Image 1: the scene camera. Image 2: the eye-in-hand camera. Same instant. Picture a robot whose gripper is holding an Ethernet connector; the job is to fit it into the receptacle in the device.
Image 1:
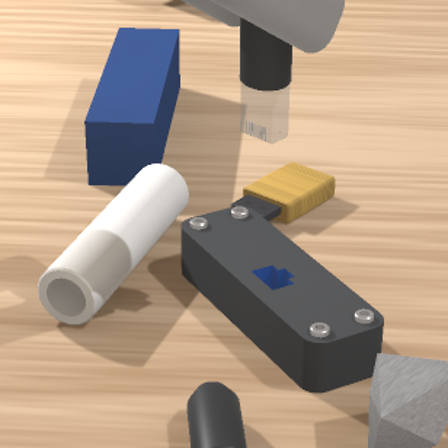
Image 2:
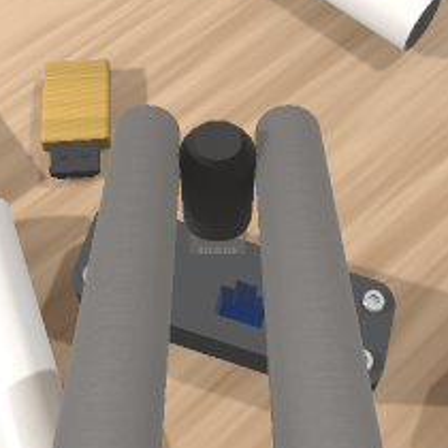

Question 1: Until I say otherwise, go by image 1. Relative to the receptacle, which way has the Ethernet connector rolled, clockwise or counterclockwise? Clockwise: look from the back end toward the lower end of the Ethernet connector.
Counterclockwise
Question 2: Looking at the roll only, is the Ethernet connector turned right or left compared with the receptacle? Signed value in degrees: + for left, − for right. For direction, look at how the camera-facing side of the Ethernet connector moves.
-17.1
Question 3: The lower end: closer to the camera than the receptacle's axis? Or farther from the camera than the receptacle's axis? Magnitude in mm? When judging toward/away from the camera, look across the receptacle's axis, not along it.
4.8 mm farther
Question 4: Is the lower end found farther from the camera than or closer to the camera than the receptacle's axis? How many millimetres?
4.8 mm farther
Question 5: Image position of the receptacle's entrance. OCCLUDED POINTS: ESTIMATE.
(272, 277)
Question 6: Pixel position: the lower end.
(264, 134)
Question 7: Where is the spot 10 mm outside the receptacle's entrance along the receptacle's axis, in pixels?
(273, 246)
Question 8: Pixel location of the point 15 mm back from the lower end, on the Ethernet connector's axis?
(265, 81)
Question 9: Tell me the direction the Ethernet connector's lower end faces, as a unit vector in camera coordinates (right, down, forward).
[0.00, 0.80, 0.60]
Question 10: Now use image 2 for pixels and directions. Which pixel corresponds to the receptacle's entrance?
(241, 306)
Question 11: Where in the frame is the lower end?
(217, 238)
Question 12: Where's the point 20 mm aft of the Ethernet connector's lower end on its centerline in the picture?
(217, 201)
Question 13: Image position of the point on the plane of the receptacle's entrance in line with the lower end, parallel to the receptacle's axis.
(217, 300)
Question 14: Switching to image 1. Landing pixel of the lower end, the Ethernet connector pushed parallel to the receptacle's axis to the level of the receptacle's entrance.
(260, 268)
